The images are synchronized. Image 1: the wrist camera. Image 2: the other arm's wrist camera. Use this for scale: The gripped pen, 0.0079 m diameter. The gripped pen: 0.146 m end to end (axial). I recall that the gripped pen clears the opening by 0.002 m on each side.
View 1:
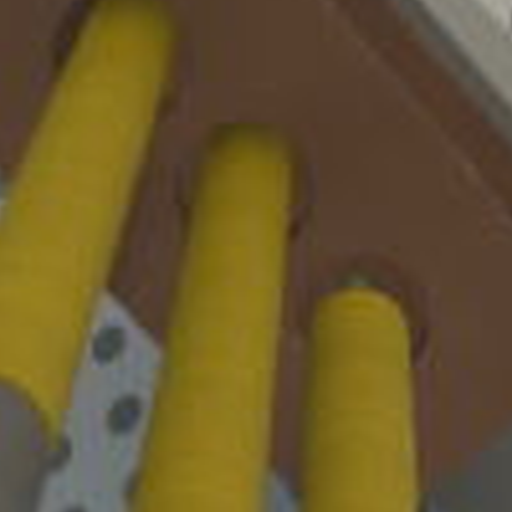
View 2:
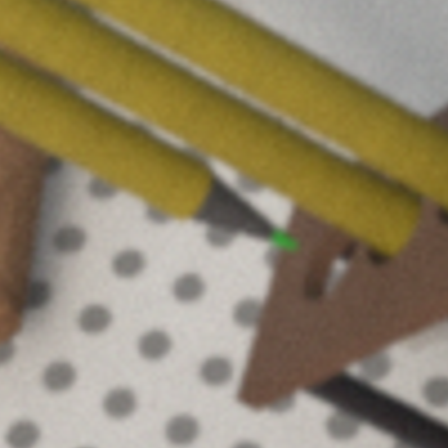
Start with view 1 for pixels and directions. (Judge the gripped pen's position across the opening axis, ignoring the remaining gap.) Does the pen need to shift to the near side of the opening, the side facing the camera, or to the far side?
far
